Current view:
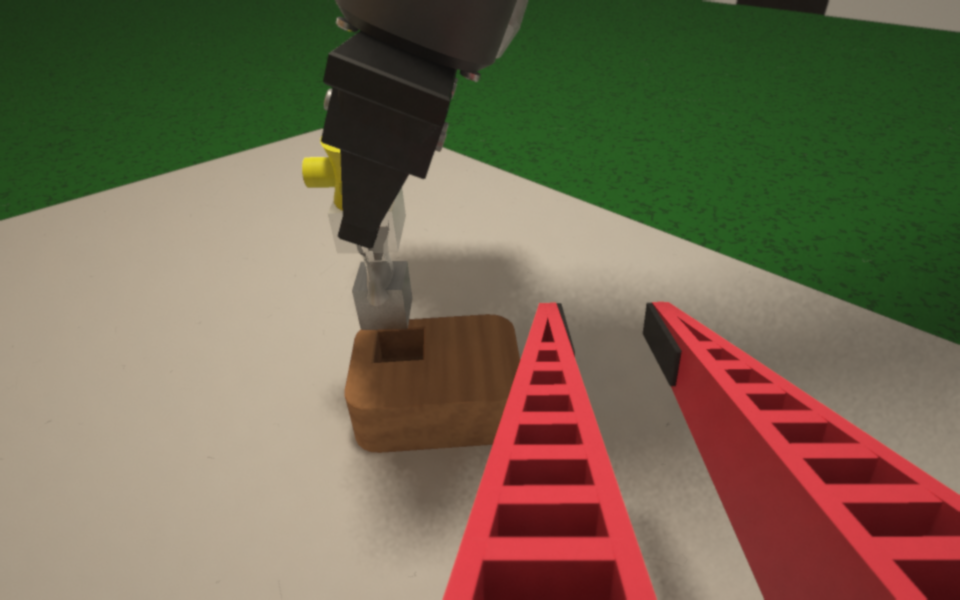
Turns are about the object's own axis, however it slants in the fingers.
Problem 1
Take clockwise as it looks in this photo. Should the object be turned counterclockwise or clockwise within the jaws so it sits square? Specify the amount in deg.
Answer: 0°
